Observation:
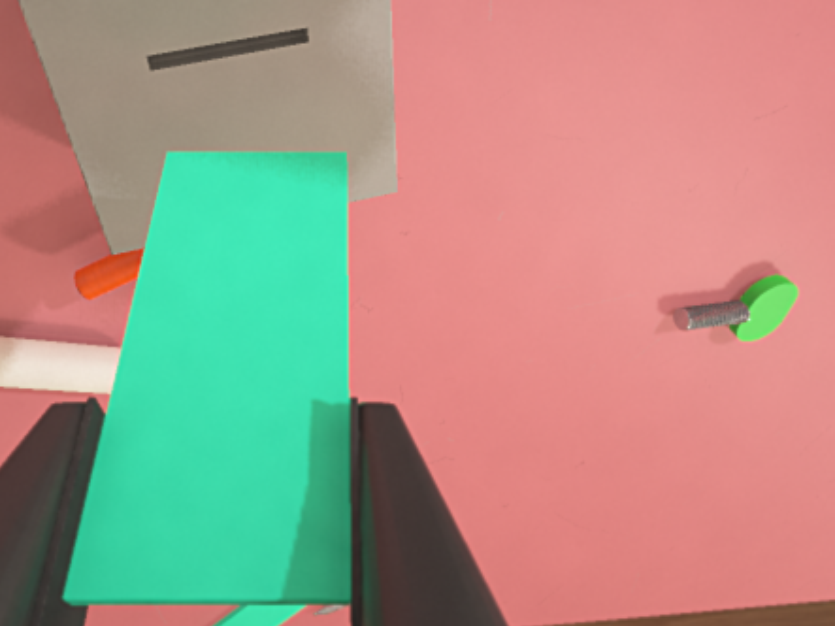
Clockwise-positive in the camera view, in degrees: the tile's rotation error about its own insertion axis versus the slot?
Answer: 3°

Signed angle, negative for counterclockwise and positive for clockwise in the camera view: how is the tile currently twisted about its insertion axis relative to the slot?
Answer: 3°

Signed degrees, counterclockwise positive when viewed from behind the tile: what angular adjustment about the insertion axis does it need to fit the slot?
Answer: +3

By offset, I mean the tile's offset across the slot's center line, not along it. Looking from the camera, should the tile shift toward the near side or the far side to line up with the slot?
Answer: Near side

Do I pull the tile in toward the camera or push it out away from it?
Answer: Pull it in toward the camera, 10 mm.

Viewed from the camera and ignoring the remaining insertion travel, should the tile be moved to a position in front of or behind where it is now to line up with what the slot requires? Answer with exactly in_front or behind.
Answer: in_front

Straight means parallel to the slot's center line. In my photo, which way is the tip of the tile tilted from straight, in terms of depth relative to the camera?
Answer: Toward the camera

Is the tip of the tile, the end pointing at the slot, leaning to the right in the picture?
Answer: Yes

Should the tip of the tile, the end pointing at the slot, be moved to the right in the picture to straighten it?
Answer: No
